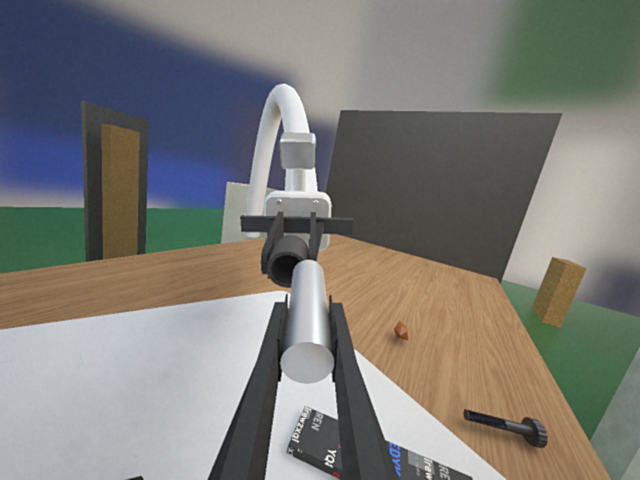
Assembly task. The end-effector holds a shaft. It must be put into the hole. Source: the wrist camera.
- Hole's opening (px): (287, 270)
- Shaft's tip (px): (308, 274)
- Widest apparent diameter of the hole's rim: 33 px
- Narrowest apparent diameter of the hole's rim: 29 px
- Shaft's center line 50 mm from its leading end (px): (307, 337)
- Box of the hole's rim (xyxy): [271, 255, 303, 284]
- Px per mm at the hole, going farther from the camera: 1.6
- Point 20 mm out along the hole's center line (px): (283, 288)
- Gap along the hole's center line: 5 mm
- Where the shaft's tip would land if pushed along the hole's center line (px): (308, 270)
